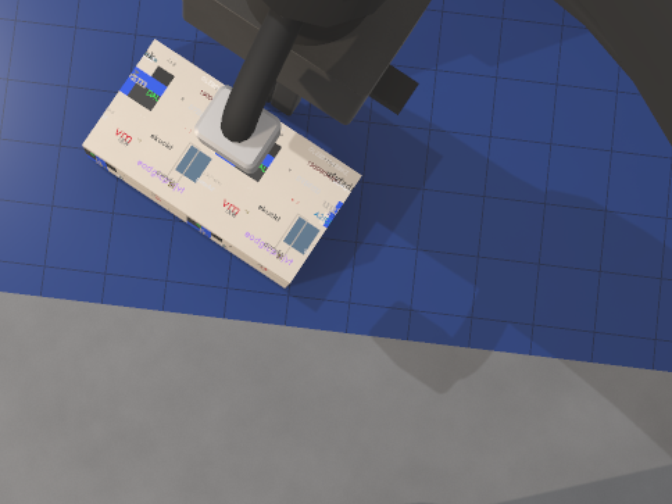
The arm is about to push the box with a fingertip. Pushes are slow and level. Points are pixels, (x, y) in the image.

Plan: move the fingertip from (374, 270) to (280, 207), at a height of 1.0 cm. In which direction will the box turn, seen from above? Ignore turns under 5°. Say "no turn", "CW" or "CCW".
no turn

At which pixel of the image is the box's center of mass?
(221, 165)

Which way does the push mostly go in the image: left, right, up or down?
left
